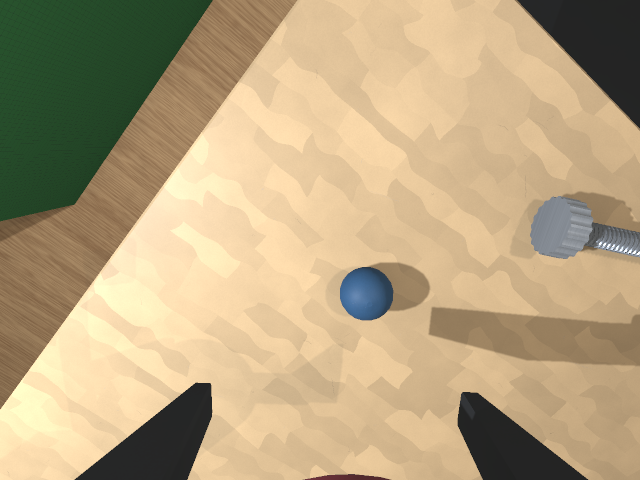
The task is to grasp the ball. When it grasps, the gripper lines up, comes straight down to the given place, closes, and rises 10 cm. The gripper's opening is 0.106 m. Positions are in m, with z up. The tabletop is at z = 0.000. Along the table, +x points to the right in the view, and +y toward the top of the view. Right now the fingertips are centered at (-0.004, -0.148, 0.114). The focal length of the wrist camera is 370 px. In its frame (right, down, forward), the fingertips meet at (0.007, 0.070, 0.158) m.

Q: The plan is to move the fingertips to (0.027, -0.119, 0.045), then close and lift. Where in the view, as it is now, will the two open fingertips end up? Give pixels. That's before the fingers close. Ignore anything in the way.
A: (293, 278) and (473, 285)

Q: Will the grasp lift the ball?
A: No.

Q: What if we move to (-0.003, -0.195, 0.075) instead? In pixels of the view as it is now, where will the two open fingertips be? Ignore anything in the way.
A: (239, 426) and (427, 432)

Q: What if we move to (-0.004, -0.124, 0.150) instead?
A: (174, 407) and (506, 418)

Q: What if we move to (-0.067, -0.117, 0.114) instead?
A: (52, 332) and (311, 341)

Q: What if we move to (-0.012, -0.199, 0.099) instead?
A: (211, 467) and (424, 474)

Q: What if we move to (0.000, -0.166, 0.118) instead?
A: (219, 442) and (466, 451)

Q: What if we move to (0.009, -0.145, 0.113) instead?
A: (242, 390) and (489, 399)

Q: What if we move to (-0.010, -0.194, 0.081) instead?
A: (224, 432) and (418, 439)

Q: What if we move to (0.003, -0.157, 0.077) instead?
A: (245, 367) and (445, 374)
